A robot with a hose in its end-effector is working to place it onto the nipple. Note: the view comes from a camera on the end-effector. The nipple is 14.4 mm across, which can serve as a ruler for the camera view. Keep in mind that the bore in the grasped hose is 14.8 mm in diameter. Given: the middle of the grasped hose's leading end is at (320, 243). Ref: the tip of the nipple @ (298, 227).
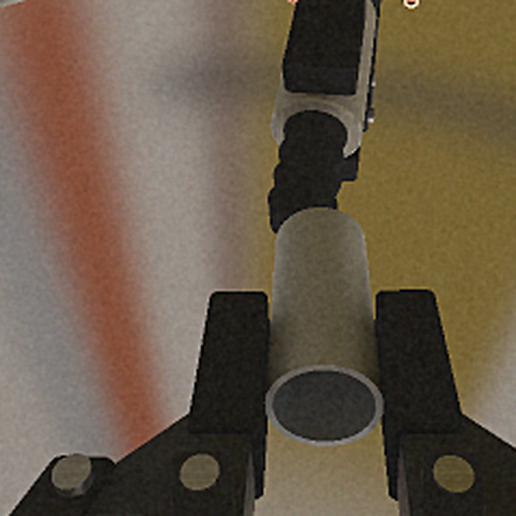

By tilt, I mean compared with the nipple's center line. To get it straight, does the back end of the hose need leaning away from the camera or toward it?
Away from the camera
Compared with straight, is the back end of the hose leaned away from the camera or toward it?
Toward the camera
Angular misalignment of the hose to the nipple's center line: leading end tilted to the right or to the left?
left
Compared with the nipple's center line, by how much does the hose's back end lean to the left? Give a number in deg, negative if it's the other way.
-6
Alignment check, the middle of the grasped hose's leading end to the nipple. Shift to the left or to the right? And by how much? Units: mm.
left, 4.7 mm
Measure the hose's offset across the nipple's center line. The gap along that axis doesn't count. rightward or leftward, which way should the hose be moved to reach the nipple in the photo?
leftward
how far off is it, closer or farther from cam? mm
closer, 2.3 mm
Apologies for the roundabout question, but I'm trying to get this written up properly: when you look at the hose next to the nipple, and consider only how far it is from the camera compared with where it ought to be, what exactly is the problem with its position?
It's too close to the camera
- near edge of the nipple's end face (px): (300, 210)
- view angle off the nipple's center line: 55°
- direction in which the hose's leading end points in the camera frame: [0.04, -0.47, 0.88]
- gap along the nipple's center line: 4.2 mm
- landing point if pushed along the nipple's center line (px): (323, 225)
